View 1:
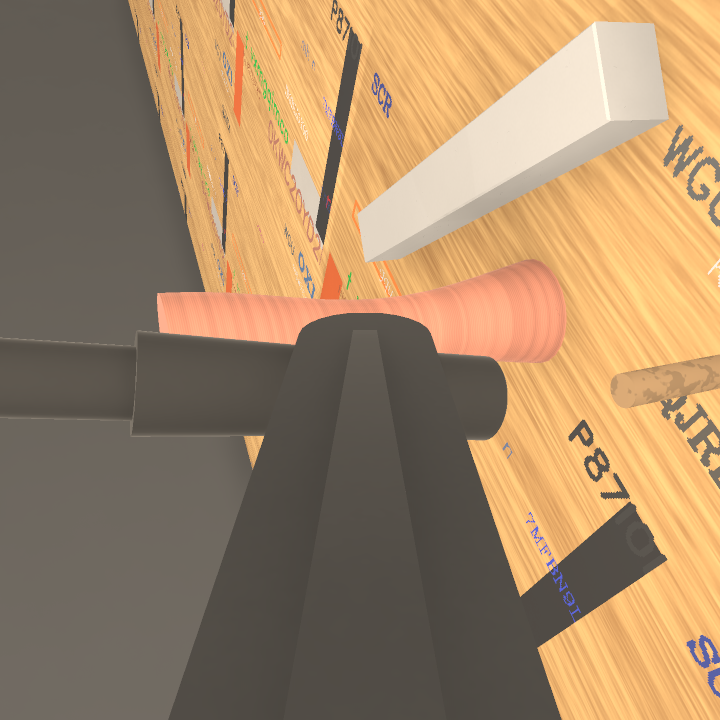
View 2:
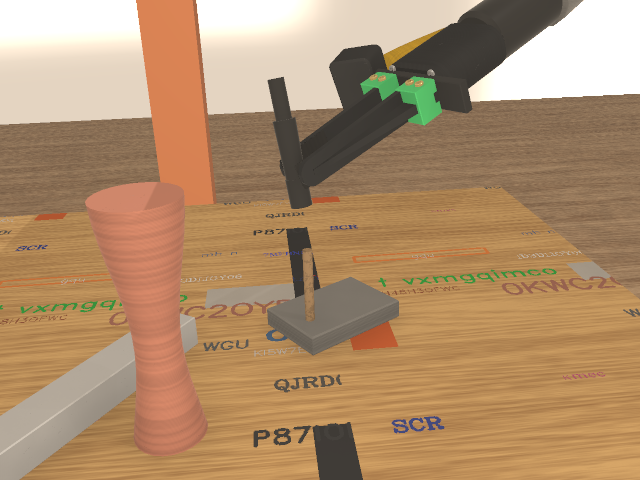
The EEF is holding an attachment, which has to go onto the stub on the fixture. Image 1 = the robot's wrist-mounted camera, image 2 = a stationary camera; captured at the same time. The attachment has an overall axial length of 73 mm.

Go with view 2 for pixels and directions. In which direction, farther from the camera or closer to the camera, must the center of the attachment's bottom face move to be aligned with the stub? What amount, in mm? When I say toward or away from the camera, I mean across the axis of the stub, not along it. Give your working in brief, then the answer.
View 2: leading end at (301, 206), stub at (307, 250)
View 1: leading end at (485, 398), stub at (622, 390)
Let g be the gap along the axis, d the offset away from view 2's camera, and s the offset to the right in view 2
s ≈ -2.1 mm
In view 2 it looks 25.7 mm out along the axis: 0.92 g + 0.4 d = 25.7
In view 1 it looks 19.3 mm out along the axis: 0.76 g - 0.59 d - 0.26 s = 19.3
Solving: g = 26.8 mm, d = 2.7 mm
So: Closer, 2.7 mm
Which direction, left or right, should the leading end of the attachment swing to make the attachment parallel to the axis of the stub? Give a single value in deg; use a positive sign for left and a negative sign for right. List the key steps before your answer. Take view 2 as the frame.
Leading end at (301, 206)
50 mm back along its center line: (284, 120)
If it were straight, that would be at (297, 120)
The difference has a component of 13.9 px left
At about 1.8 px/mm, that's 13.9 / 1.8 = 7.7 mm
Its back end leans asin(7.7 / 50) = 9° that way, so its leading end points right
So: 9
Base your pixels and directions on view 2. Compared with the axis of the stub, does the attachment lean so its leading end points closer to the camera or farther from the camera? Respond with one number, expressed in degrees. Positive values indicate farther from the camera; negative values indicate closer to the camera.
-8
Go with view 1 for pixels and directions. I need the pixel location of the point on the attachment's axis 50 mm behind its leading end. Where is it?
(138, 383)
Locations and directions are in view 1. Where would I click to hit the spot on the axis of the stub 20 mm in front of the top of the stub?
(521, 411)
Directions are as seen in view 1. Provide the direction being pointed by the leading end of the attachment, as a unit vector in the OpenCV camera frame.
[0.93, 0.05, 0.37]
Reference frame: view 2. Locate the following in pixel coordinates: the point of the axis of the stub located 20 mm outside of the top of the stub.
(305, 218)
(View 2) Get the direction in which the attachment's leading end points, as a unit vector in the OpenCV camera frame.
[0.19, 0.95, 0.26]
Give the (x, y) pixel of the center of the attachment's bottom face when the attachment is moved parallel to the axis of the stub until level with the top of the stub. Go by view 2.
(303, 248)
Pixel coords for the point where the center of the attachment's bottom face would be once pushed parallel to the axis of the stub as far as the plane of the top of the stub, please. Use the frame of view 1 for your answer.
(625, 371)
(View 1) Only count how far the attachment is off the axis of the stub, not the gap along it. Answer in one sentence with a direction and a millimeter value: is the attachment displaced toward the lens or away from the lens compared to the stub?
It is displaced 1.6 mm toward the lens.
